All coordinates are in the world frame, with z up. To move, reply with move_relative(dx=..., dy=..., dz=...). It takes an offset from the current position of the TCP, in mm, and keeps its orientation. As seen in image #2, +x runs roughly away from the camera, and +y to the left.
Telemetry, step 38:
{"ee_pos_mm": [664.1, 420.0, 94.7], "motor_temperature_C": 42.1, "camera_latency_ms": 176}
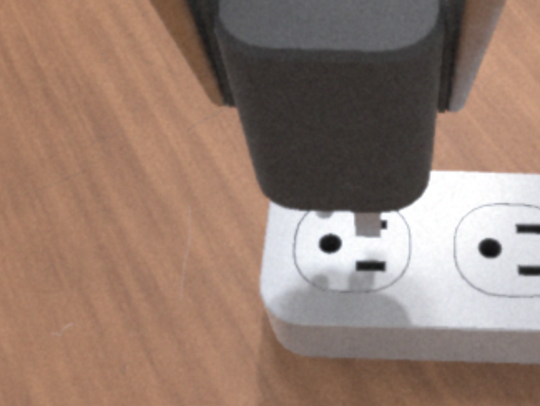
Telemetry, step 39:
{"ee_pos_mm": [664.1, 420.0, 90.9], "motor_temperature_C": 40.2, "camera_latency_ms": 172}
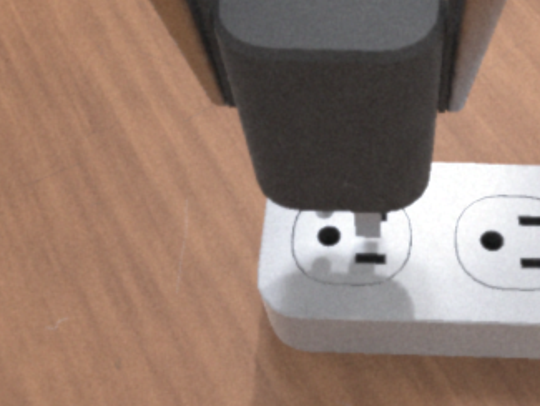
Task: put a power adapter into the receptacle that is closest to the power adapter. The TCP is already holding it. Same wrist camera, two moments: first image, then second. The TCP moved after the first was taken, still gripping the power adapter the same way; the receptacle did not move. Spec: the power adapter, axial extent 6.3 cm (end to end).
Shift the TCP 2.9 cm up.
move_relative(dx=0.0, dy=0.0, dz=29.0)

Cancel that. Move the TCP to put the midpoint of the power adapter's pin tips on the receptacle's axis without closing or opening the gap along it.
move_relative(dx=-0.1, dy=-0.3, dz=0.0)

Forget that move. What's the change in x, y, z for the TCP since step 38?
[0.0, 0.0, -3.8]

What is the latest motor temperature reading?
40.2 C
